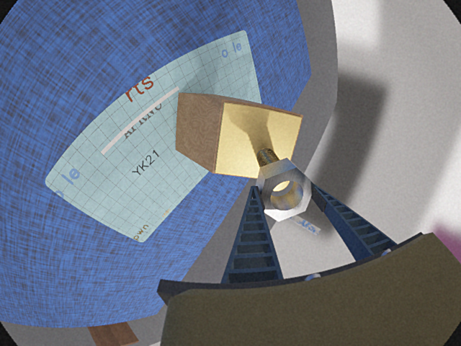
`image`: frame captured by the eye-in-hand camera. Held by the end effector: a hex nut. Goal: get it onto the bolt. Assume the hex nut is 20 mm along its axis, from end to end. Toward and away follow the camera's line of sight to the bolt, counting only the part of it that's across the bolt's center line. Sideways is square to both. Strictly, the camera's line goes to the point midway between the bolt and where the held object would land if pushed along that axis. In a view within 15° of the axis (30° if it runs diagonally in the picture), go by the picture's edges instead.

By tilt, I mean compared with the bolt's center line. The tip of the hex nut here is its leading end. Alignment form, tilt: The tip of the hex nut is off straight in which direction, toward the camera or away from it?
The tip is off straight by 4° away from the camera.
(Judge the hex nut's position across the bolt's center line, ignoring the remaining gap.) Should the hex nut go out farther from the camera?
Yes
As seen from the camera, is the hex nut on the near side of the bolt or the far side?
near
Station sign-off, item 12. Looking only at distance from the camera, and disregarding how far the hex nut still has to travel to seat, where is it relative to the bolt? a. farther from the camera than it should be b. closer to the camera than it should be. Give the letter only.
b
